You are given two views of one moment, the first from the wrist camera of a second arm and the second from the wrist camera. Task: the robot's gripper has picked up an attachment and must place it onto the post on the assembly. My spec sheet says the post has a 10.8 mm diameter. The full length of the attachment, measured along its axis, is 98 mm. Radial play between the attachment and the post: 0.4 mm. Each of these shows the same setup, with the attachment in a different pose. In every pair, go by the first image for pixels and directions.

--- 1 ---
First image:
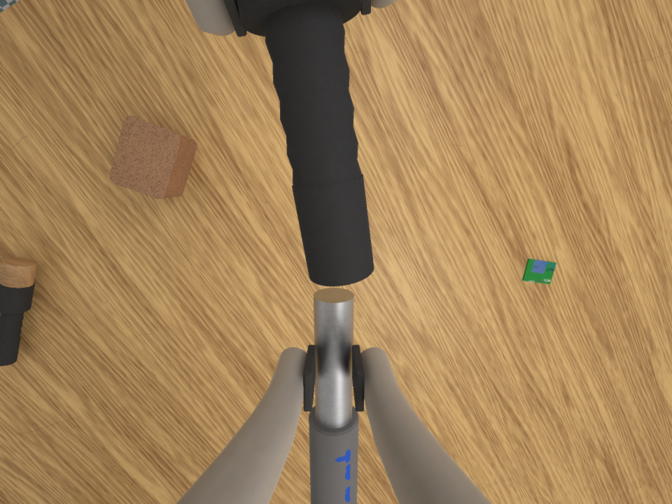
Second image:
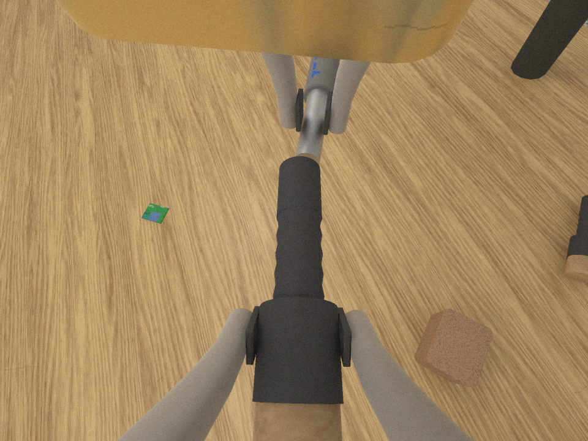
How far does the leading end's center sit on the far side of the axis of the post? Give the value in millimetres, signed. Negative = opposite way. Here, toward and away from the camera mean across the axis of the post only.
-3.6
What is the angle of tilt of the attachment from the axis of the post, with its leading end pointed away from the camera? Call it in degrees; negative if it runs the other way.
5
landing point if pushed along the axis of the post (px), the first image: (341, 300)
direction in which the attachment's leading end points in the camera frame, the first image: [0.15, 0.93, 0.33]

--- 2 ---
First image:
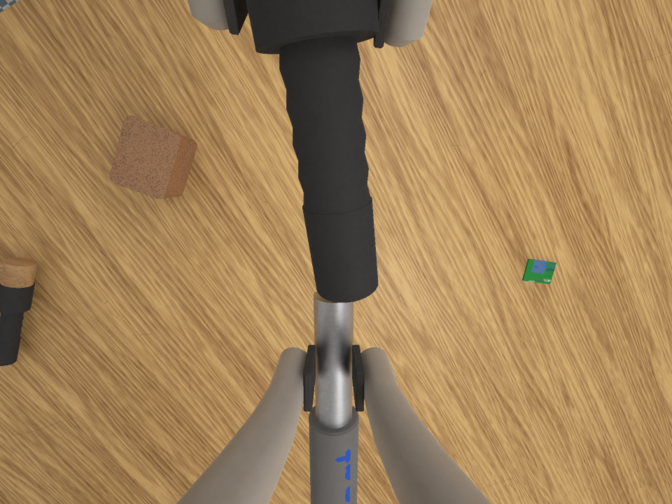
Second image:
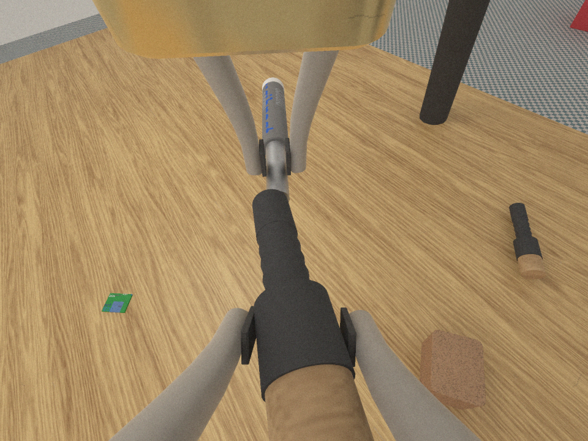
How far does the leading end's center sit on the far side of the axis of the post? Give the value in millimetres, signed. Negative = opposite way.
-0.2
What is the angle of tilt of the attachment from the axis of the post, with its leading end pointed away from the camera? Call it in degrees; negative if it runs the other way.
12
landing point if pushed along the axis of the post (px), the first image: (347, 295)
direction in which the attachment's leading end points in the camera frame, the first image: [0.12, 0.89, 0.44]

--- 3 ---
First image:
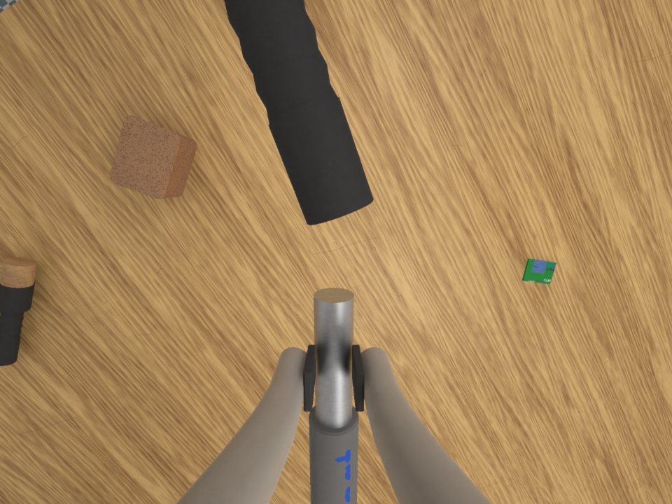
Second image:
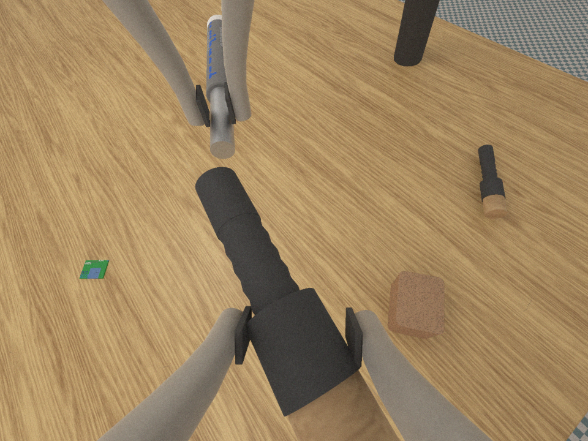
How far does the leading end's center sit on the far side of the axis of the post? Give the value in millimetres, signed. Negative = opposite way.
-6.1
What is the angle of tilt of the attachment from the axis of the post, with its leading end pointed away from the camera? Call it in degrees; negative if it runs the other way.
-1
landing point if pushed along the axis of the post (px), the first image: (340, 304)
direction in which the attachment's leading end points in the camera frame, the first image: [0.35, 0.91, 0.22]

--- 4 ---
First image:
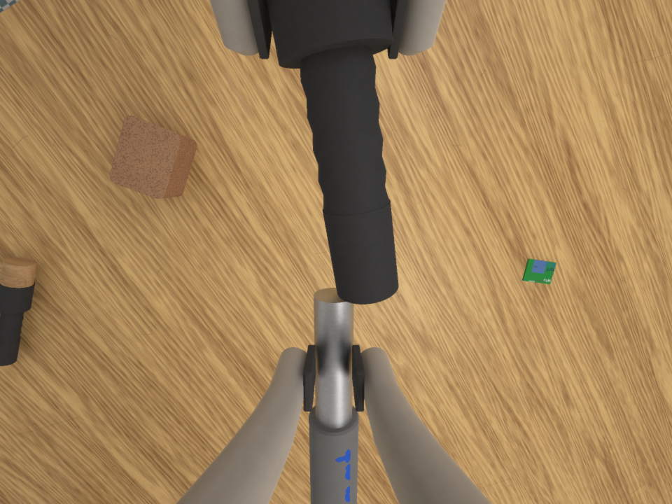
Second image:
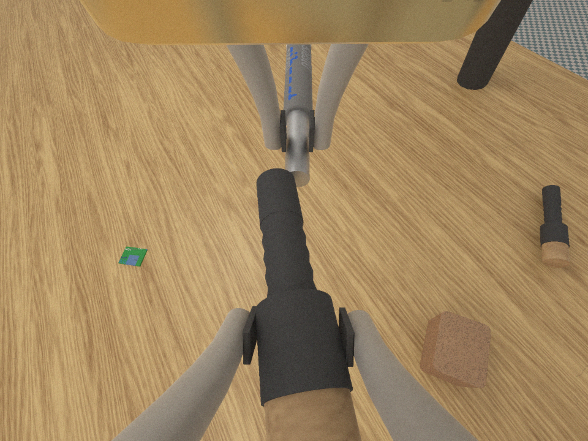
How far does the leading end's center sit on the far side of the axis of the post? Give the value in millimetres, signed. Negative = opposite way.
0.6
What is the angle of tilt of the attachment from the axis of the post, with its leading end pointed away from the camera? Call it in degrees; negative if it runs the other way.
8
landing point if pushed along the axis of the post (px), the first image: (367, 294)
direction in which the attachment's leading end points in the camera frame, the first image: [0.16, 0.92, 0.37]
